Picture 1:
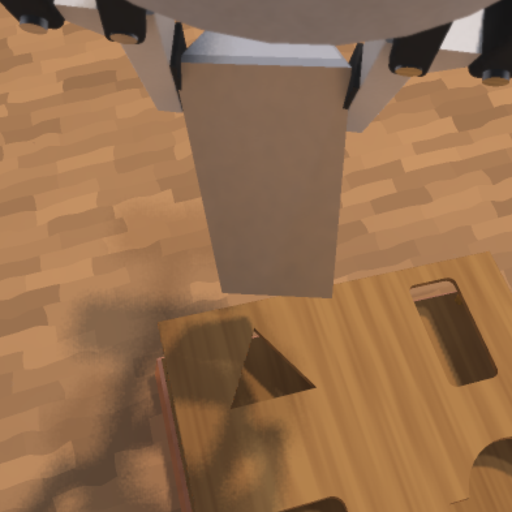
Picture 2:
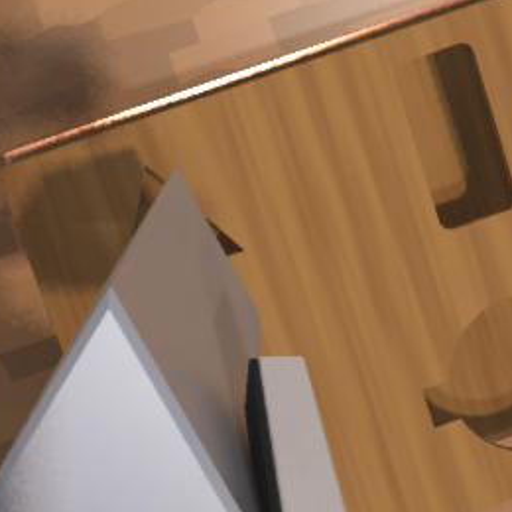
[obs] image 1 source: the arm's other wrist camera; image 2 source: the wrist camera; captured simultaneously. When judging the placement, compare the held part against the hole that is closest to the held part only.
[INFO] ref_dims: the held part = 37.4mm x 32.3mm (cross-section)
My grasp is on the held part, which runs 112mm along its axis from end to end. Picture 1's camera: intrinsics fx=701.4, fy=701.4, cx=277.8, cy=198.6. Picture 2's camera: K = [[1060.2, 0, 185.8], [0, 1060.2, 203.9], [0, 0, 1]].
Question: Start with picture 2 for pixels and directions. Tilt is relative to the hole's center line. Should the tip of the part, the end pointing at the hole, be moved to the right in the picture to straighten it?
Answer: No
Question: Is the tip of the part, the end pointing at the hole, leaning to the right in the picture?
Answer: Yes
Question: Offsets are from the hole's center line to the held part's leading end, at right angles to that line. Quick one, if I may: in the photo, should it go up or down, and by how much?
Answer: Down, 6 mm
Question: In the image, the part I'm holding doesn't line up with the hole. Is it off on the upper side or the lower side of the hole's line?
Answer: upper
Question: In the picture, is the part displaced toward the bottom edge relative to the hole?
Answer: No
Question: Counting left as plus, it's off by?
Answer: 3 mm
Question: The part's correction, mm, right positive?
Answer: 3 mm
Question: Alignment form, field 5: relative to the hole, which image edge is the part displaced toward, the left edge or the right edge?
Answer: Left edge
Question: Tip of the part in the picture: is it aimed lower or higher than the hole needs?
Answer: higher
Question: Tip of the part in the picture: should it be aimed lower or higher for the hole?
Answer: lower
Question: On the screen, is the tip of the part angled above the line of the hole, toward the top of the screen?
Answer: Yes
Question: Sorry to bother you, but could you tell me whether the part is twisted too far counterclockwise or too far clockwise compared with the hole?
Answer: Clockwise
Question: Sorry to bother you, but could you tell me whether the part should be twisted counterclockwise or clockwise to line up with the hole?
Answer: Counterclockwise
